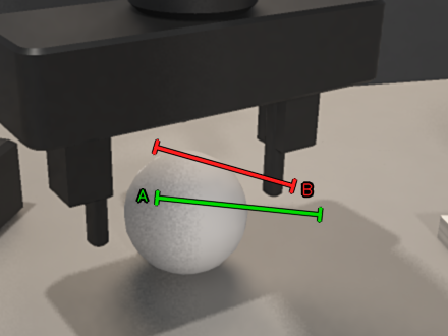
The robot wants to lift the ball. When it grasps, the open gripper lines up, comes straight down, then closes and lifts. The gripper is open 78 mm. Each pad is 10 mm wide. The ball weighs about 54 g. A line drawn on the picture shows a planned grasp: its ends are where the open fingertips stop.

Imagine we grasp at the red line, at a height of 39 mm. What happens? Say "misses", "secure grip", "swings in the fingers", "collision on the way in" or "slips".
misses
